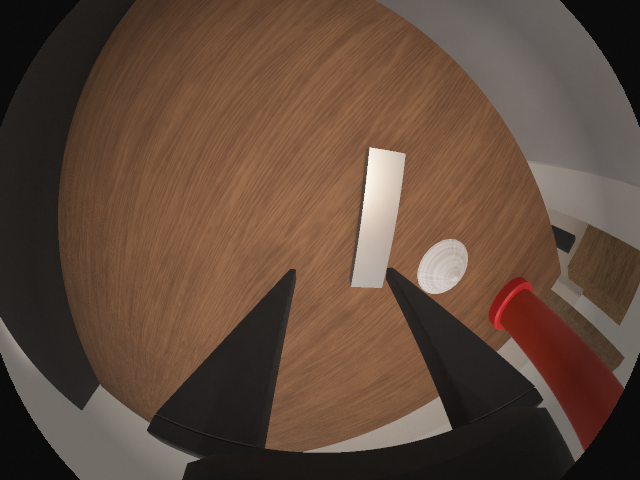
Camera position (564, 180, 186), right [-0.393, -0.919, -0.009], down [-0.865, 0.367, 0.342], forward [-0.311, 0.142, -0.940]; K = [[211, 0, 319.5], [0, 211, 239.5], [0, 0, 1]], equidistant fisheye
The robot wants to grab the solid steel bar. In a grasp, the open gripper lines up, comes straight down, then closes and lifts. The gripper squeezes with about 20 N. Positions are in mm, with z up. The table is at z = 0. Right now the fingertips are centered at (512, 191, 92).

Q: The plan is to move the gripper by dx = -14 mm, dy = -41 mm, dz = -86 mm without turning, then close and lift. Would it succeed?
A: Yes

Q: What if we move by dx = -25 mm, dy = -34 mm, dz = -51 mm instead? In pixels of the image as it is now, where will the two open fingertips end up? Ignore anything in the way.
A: (359, 252) and (416, 251)

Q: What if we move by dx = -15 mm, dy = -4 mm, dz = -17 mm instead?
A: (315, 278) and (390, 276)

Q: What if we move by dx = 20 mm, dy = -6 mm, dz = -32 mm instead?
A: (296, 218) and (371, 218)

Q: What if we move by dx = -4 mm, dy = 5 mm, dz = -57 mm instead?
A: (300, 244) and (361, 244)

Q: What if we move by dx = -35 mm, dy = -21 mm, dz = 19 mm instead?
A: (360, 333) and (442, 324)

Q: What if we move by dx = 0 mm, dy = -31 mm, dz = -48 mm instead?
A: (343, 225) and (406, 225)

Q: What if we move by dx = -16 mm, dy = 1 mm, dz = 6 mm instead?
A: (306, 305) and (394, 302)

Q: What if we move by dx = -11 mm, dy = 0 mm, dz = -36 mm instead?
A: (308, 261) and (376, 260)
